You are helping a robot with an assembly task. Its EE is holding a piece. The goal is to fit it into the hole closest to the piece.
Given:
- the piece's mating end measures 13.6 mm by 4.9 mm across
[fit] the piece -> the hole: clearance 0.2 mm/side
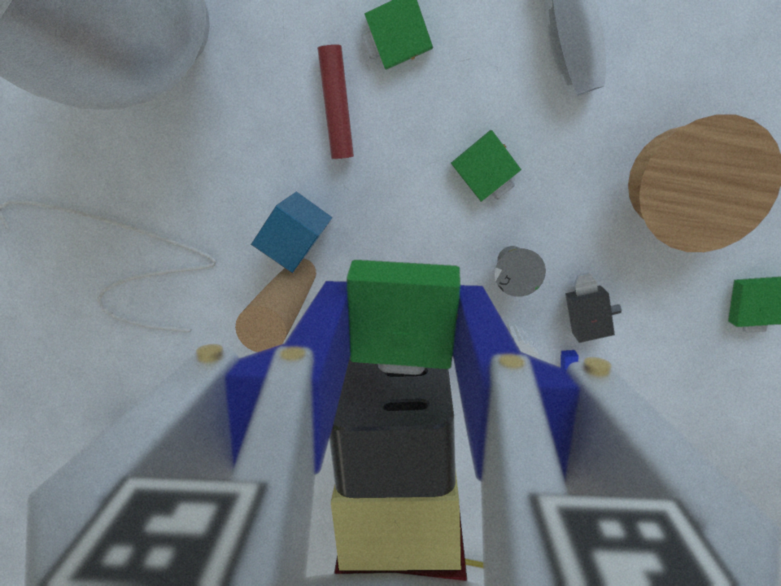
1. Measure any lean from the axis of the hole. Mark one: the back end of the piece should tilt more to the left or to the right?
left
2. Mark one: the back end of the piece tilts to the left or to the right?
right
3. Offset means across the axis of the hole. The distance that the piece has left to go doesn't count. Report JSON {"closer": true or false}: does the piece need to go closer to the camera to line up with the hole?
{"closer": false}
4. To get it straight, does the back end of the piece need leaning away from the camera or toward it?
Away from the camera
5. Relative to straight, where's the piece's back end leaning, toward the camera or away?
It's leaning toward the camera.
